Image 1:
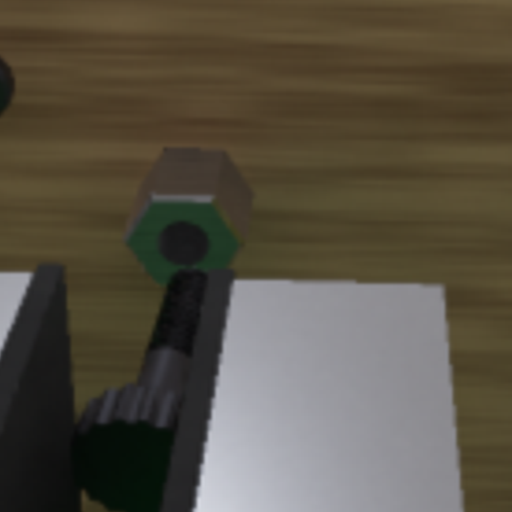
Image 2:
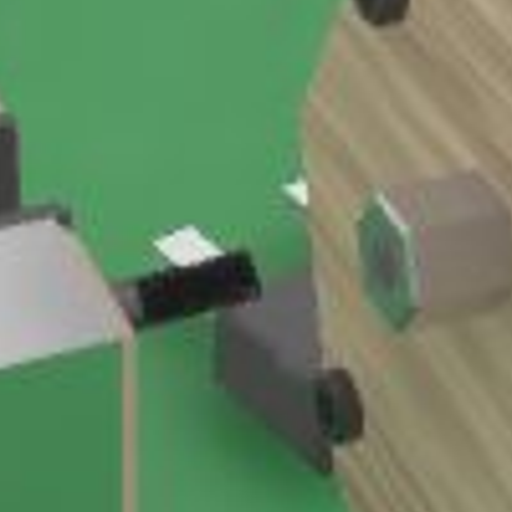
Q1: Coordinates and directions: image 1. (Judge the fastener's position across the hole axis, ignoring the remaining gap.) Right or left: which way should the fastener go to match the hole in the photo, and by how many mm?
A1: Left, 1.6 mm
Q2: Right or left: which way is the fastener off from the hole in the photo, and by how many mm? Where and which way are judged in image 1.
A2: Right, 1.6 mm
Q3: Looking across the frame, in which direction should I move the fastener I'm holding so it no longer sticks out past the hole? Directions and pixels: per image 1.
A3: To the left.
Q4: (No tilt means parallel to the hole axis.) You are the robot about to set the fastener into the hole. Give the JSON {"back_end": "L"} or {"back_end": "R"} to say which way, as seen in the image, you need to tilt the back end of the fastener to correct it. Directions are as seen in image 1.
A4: {"back_end": "R"}
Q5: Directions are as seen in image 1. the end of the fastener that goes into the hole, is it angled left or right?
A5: right
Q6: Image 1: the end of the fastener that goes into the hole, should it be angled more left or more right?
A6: left
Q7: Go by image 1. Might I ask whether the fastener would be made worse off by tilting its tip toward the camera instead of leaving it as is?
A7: Yes
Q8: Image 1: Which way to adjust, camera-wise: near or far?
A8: Far.
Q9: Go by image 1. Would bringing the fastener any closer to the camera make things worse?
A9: Yes
